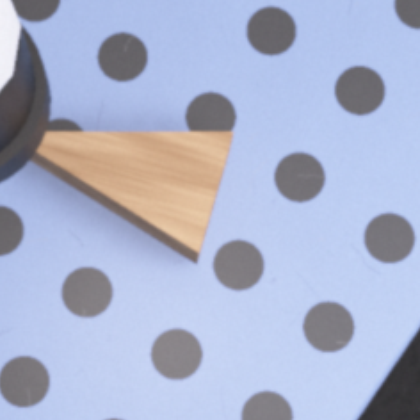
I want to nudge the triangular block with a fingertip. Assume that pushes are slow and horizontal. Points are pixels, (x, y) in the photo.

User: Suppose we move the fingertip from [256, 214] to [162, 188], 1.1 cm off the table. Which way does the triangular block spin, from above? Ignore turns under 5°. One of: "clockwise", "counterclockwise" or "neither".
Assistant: neither
